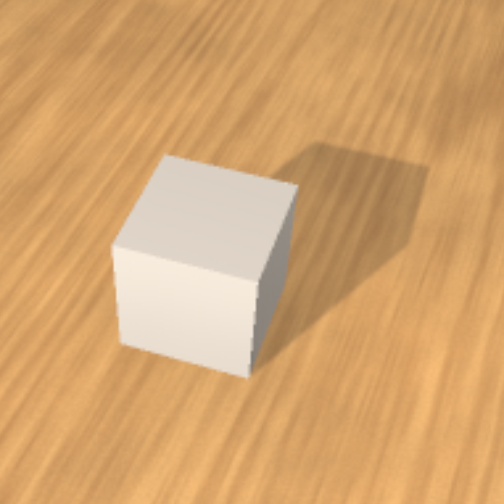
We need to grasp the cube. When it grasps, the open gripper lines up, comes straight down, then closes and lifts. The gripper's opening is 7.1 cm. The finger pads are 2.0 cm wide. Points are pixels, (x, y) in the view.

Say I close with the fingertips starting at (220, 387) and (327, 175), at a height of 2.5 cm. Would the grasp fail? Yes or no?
No
